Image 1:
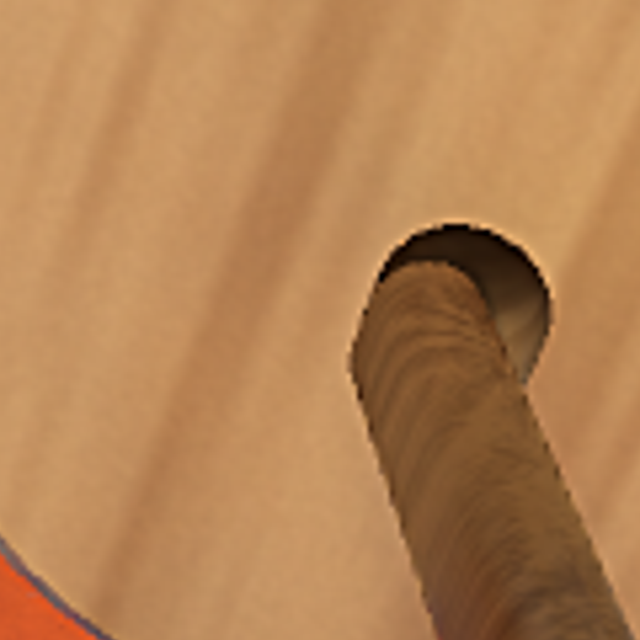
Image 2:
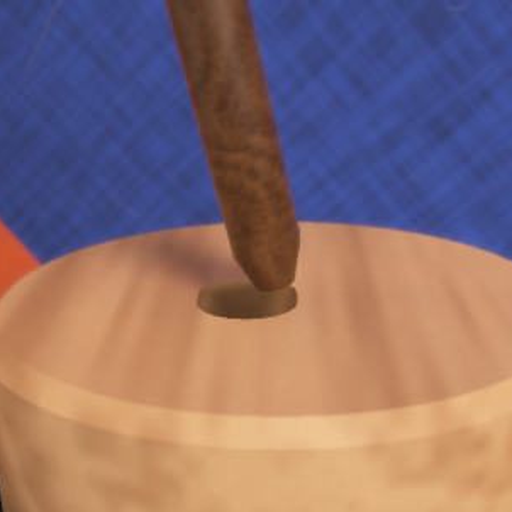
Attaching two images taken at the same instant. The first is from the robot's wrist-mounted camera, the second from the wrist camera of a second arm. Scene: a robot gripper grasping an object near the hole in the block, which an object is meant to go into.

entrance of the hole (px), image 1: [454, 327]
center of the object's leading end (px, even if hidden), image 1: [408, 314]
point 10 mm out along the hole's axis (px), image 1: [436, 404]
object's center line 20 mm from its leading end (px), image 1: [463, 457]
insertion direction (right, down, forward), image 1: [0.00, -0.58, 0.82]
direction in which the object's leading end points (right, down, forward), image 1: [-0.25, -0.52, 0.81]
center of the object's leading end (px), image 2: [275, 278]
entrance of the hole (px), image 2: [247, 297]
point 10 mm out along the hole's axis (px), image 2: [246, 199]
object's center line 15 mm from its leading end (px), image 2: [240, 133]
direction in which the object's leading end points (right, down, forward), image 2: [0.21, 0.81, 0.55]
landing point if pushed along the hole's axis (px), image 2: [275, 299]
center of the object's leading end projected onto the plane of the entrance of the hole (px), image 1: [412, 298]

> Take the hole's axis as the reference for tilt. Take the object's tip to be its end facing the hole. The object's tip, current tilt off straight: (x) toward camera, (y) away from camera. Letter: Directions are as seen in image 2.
y

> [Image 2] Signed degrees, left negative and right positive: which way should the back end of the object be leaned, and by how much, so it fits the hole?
+12°

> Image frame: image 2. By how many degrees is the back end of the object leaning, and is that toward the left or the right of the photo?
12°, toward the left.

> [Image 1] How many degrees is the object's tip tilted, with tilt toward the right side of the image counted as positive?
-13°

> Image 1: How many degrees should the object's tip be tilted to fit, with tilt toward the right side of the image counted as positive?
13°
